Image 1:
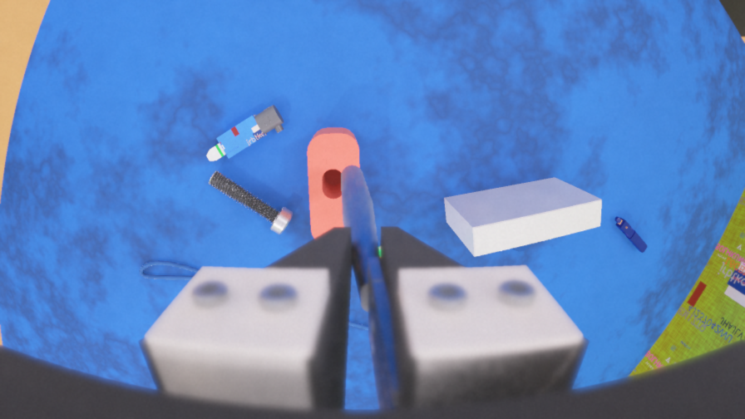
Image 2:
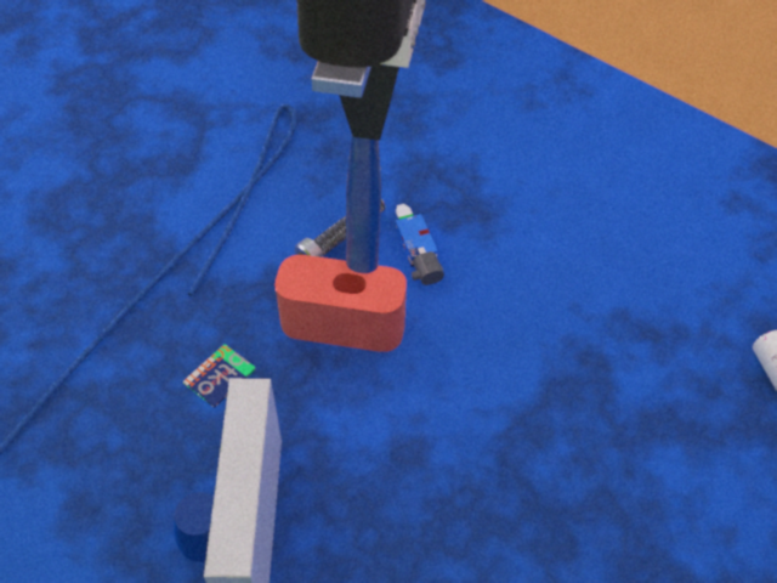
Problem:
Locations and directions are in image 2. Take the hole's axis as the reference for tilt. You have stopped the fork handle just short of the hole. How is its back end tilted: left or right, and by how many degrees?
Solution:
Right, 2°

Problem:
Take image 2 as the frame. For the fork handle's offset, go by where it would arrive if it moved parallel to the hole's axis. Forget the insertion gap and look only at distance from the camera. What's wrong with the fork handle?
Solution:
Too close to the camera.

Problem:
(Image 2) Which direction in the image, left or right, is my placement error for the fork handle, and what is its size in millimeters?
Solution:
Right, 6.9 mm
